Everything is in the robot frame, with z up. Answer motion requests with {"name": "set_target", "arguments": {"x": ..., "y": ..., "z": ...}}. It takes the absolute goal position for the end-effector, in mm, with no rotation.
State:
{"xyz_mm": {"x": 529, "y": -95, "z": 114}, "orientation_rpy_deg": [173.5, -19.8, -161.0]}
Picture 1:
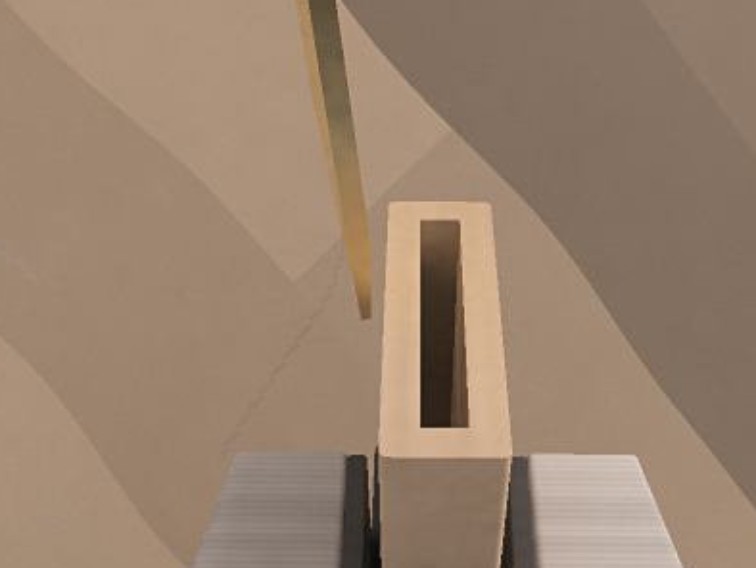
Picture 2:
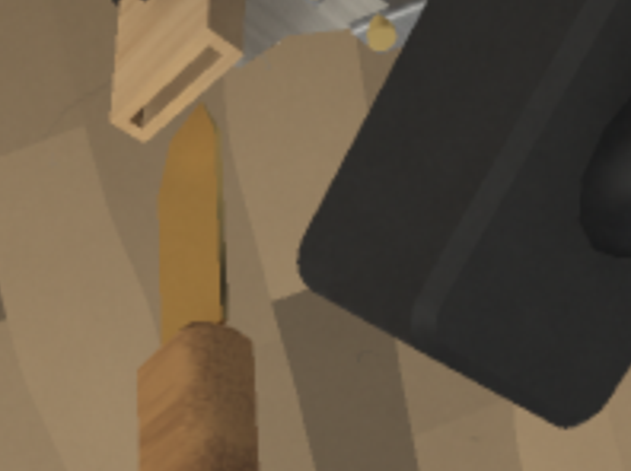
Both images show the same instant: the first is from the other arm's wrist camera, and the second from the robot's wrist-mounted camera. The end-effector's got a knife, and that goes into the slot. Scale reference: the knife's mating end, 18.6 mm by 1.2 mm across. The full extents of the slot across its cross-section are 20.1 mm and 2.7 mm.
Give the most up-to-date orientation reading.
[173.5, -19.8, -161.0]
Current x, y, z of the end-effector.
{"x": 529, "y": -95, "z": 114}
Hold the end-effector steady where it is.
{"name": "set_target", "arguments": {"x": 529, "y": -95, "z": 114}}
